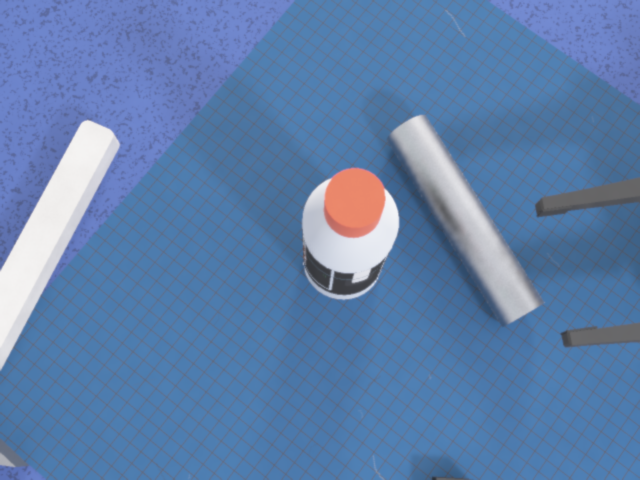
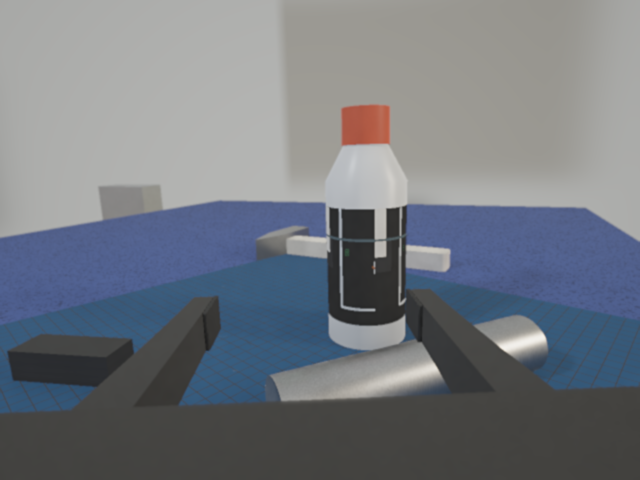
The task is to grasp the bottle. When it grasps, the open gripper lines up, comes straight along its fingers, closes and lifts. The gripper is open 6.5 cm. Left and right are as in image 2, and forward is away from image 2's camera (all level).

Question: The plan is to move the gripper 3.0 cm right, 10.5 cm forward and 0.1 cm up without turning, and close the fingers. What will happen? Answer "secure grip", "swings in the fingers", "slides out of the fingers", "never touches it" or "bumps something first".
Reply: secure grip
